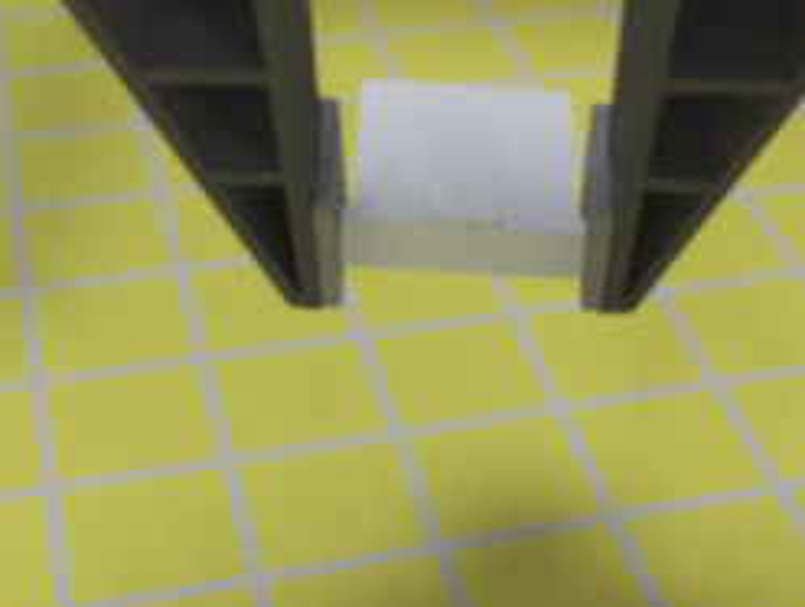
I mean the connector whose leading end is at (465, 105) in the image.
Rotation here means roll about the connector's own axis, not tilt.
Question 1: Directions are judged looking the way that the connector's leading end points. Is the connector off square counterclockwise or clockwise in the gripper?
Clockwise
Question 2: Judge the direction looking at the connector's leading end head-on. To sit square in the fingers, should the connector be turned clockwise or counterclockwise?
Clockwise
